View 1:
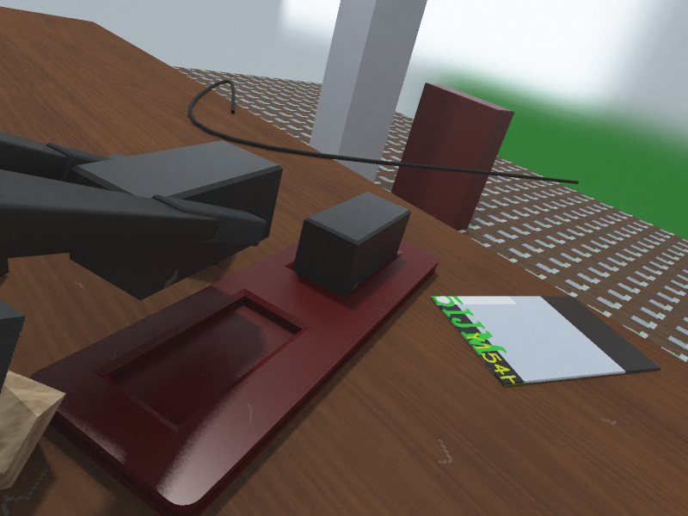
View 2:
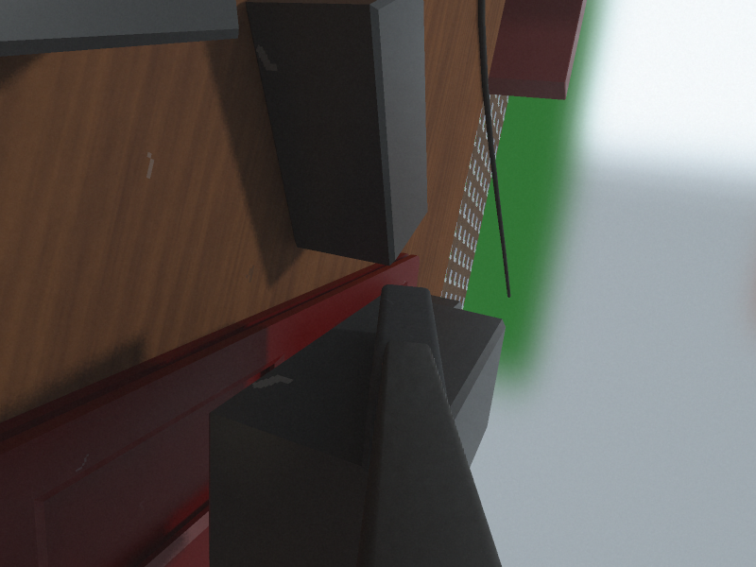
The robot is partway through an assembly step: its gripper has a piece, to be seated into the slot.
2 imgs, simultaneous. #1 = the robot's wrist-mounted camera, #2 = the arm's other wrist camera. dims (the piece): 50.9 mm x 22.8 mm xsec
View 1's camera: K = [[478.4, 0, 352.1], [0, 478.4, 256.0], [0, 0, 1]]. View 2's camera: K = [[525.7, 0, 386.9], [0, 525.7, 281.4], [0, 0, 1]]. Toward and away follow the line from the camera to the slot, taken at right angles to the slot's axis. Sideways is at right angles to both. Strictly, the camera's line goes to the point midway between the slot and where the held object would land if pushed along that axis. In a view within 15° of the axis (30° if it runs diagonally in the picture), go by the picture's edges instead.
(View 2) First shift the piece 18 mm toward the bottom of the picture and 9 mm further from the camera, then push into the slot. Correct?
No. Roll the piece 3° clockwise, as seen from its back end. Then make that move, and slide it straight in.
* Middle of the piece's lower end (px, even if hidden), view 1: (182, 249)
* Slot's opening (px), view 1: (217, 345)
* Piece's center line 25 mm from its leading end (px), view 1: (192, 165)
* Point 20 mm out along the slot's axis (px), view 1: (227, 286)
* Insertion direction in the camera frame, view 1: [-0.25, 0.86, 0.45]
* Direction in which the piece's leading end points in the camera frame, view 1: [-0.26, 0.85, 0.45]
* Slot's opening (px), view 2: (193, 476)
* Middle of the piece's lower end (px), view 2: (312, 398)
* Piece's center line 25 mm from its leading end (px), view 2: (462, 446)
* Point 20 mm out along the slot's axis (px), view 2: (289, 515)
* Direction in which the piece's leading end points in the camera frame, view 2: [-0.92, -0.21, 0.33]
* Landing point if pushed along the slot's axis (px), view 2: (210, 366)
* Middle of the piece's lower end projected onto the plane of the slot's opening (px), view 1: (176, 308)

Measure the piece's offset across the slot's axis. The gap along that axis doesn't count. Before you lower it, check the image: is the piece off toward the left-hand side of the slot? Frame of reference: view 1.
Yes

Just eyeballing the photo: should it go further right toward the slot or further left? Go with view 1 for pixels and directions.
It should go further right.
